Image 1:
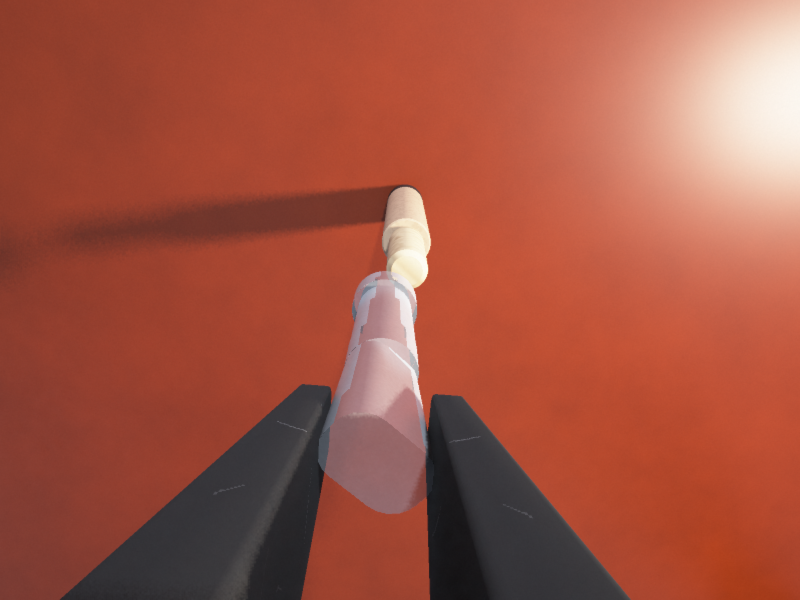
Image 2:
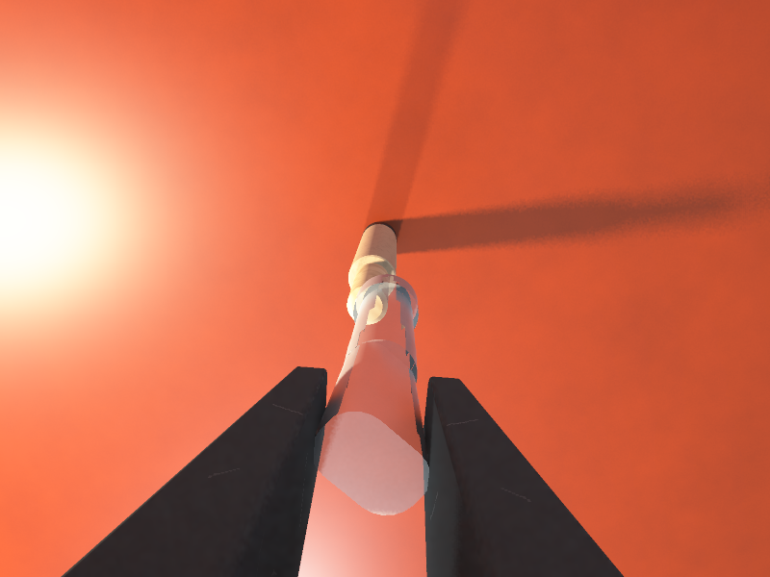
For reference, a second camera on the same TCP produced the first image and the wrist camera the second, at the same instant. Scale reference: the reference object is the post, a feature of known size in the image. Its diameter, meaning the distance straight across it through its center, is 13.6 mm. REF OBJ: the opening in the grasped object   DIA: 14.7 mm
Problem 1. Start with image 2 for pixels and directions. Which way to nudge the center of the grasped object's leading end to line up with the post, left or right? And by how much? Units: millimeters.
left, 6.1 mm

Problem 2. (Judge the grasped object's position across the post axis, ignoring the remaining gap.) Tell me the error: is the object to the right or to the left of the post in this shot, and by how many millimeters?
To the right, 6.1 millimeters

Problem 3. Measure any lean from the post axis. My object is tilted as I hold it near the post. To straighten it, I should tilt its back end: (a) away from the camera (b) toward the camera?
b

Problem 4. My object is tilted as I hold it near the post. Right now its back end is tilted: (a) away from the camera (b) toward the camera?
a

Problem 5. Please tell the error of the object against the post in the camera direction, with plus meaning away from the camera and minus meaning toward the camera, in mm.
-5.9 mm
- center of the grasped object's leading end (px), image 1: x=385, y=300
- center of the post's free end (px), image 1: x=407, y=271
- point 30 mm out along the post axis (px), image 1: x=408, y=301
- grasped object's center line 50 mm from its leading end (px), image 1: x=381, y=369
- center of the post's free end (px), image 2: x=367, y=306
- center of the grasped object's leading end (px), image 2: x=386, y=303
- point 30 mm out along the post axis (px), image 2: x=361, y=336
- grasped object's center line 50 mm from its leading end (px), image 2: x=380, y=371
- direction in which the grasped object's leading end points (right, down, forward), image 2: [0.03, -0.27, 0.96]
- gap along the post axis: 14.7 mm
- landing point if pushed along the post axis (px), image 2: x=387, y=291
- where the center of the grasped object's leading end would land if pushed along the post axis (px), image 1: x=386, y=286

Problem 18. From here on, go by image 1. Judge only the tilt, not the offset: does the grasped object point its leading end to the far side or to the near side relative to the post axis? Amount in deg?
far side, 1 deg

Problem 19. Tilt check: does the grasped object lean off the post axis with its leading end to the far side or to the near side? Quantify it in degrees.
far side, 1 deg

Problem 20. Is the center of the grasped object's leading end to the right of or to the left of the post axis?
left

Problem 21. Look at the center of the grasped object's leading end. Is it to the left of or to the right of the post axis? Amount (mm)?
left, 6.6 mm

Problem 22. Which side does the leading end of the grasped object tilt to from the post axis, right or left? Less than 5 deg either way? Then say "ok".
ok
